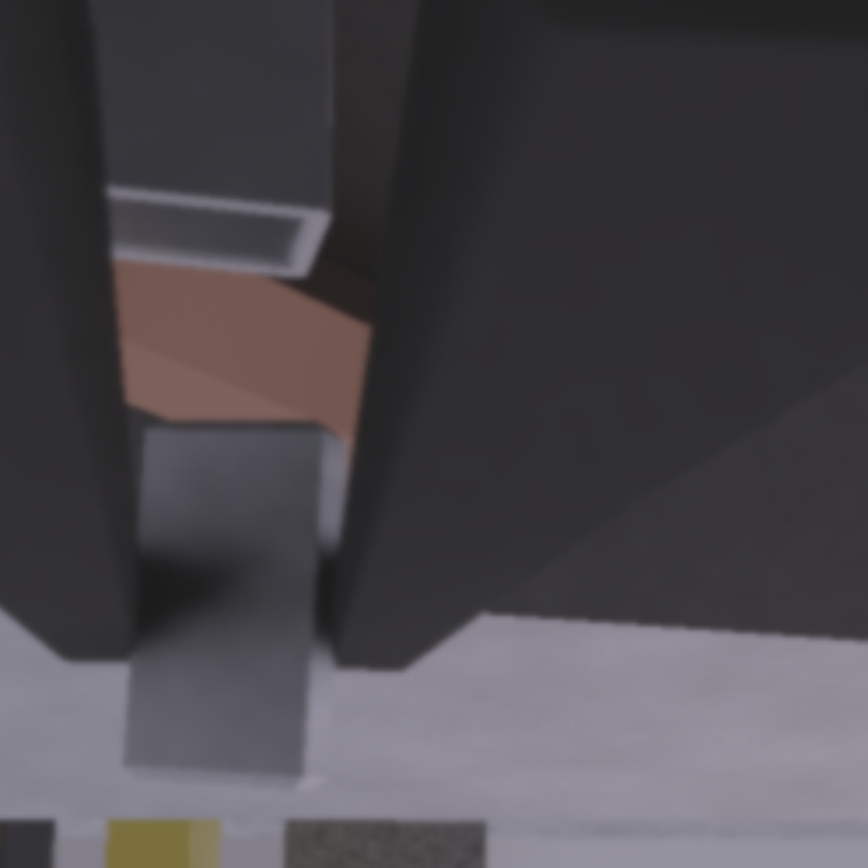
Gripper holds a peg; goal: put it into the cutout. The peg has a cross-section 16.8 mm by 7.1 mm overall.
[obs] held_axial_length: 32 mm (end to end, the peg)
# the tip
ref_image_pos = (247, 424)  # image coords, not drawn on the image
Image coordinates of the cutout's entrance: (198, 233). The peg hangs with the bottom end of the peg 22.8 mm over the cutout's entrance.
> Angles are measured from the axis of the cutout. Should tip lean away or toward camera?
away
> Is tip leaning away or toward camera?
toward
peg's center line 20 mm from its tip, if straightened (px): (242, 637)
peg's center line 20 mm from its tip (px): (233, 646)
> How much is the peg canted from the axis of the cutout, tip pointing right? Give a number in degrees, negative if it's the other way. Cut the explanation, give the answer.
+2
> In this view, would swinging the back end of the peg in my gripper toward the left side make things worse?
Yes
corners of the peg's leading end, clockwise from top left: (162, 419), (316, 420), (333, 429), (182, 428)
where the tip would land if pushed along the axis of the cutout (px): (253, 199)
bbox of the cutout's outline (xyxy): [95, 198, 305, 265]
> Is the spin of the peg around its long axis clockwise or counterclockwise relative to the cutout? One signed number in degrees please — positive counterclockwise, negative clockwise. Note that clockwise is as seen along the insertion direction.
+28
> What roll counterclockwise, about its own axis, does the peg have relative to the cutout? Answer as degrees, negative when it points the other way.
+28
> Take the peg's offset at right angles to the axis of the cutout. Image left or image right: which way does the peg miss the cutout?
Image right
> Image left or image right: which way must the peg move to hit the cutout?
Image left
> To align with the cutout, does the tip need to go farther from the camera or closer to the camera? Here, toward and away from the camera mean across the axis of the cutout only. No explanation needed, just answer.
farther
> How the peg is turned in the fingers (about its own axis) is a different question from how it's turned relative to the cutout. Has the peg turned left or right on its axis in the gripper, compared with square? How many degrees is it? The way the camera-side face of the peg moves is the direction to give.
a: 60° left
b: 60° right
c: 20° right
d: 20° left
d
